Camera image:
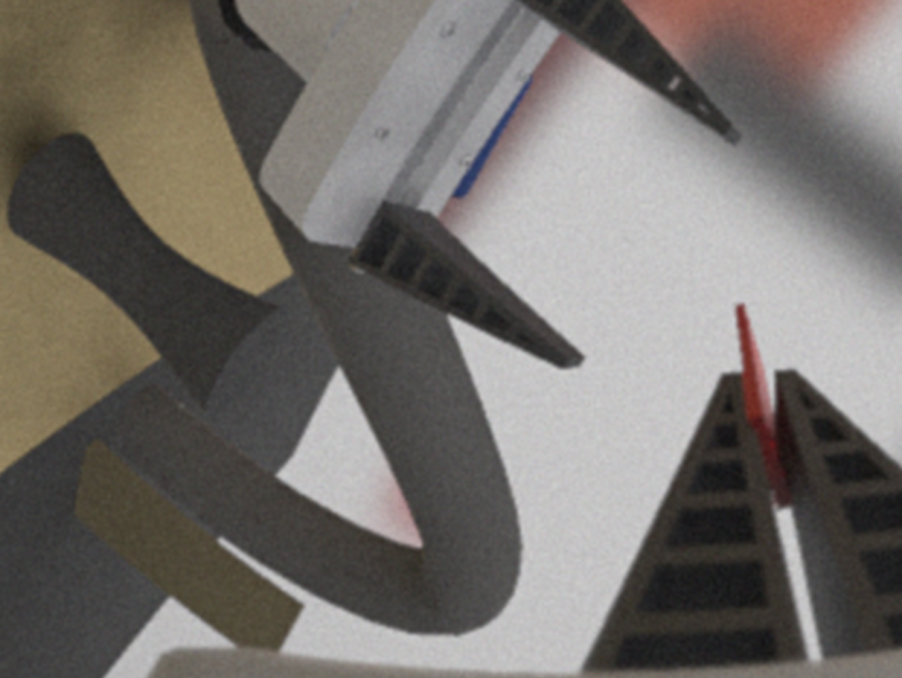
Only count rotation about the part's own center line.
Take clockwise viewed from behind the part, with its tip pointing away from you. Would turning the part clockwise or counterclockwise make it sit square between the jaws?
clockwise
